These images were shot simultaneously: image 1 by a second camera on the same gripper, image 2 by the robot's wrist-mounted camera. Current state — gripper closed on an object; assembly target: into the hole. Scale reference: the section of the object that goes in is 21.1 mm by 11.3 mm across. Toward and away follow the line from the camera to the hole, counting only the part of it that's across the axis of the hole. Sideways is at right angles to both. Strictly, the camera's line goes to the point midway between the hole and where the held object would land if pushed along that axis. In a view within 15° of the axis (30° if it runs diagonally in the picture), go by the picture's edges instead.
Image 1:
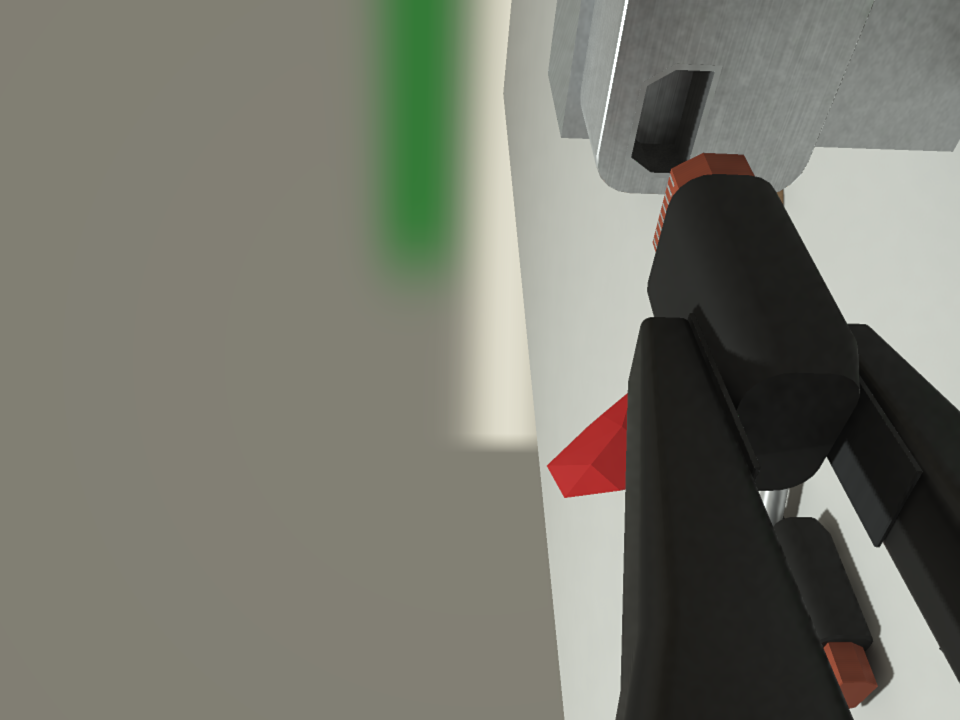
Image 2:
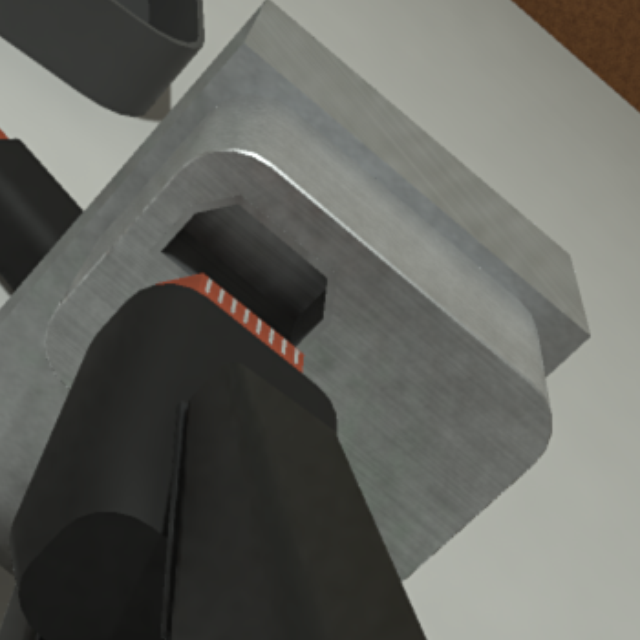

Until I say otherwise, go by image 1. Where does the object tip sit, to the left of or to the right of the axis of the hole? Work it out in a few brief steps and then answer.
Tip at [693, 207], hole at [669, 123]
Gap along the axis ≈ 26.0 mm
Pushed straight in, it lands at [663, 130]
Its miss has a component of 7.5 px to the left
Scale that way ≈ 5.4 px/mm
Offset = 7.5 / 5.4 = 1.4 mm
Answer: left

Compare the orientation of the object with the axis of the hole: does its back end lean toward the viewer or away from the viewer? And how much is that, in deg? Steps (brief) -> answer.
If it were straight, the object would be seen about 38° from end-on
It's seen about 36° from end-on
Its back end leans 38 - 36 = 2° toward the viewer, so its tip points away from the viewer
Answer: toward, 2 degrees
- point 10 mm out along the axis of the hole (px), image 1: [680, 151]
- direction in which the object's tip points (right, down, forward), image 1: [-0.02, -0.70, 0.72]
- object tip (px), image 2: [222, 347]
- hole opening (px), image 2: [253, 272]
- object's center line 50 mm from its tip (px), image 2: [160, 617]
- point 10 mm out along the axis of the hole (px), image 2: [244, 303]
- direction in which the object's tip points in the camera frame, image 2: [0.12, -0.33, 0.94]
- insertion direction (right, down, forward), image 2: [0.16, -0.32, 0.93]
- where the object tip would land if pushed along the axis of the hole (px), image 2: [248, 261]

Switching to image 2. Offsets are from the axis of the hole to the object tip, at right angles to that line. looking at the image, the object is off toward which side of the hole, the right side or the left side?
the left side

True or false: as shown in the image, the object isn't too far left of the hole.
False
